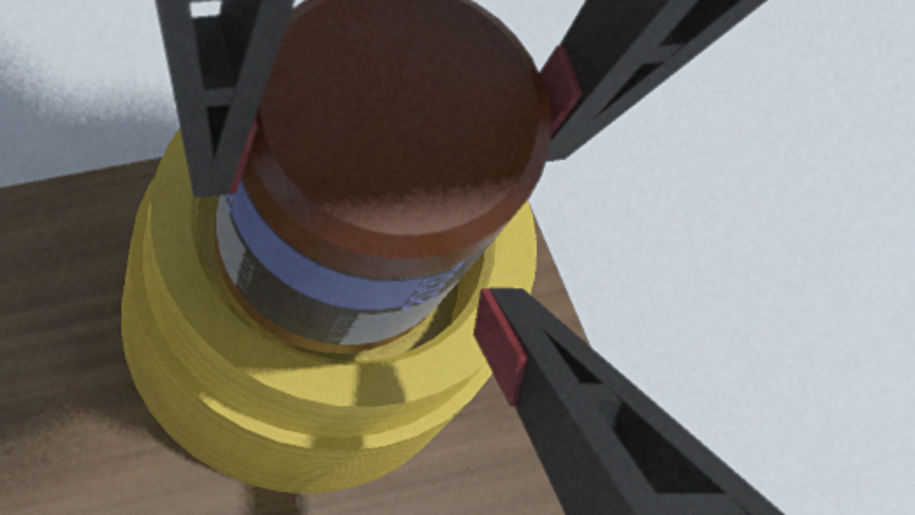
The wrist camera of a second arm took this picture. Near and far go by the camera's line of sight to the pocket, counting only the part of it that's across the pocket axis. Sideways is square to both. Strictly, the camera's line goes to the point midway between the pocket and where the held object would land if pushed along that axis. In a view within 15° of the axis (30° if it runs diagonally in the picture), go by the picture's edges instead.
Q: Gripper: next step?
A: Swing the grasped can's rear end 8° further from the camera, pivoting on its lower end. Move the grasped can 8 mm further from the camera. Then push it straight in.
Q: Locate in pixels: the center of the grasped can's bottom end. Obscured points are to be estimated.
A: (331, 242)
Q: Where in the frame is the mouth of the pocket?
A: (342, 222)
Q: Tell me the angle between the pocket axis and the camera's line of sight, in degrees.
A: 30°
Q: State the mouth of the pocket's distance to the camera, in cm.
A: 19.2 cm
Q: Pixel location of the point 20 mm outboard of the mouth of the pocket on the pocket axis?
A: (374, 156)
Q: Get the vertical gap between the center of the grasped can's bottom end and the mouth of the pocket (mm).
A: 7 mm
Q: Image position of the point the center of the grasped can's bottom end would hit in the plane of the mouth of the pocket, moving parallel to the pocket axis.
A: (321, 262)
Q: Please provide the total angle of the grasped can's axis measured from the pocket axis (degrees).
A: 8°
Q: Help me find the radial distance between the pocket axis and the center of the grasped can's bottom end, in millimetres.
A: 8 mm
